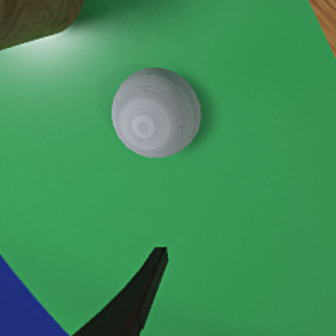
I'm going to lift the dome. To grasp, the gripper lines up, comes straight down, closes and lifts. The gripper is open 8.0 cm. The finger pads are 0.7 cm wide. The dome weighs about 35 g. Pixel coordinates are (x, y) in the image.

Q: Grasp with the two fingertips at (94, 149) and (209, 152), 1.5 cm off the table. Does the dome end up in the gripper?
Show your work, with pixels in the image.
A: Way in: clear.
The fingers overlap it by 0.9 cm from their tips.
They meet a corner or a slope.
That's too steep for friction to hold.
Answer: No
